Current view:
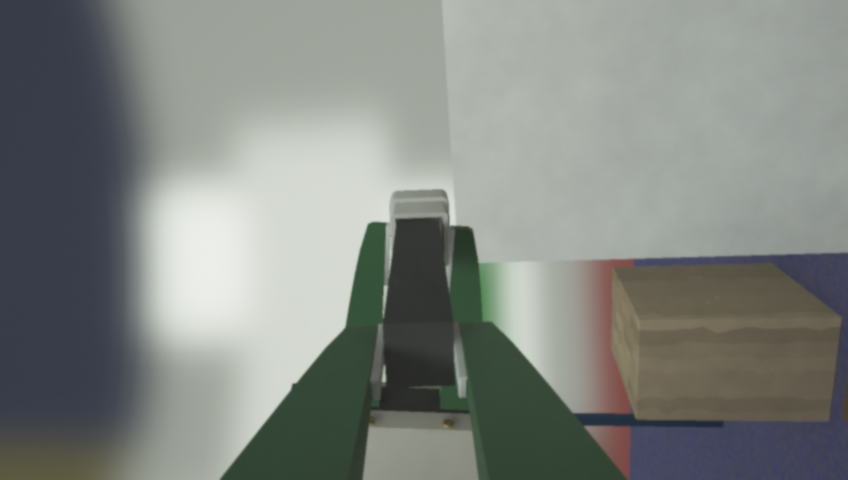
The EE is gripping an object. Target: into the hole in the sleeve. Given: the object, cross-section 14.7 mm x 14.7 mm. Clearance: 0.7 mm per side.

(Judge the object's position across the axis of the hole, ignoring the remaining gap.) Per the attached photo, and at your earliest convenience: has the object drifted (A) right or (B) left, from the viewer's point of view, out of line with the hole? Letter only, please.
B
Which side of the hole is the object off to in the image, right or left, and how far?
Left, 0.6 mm
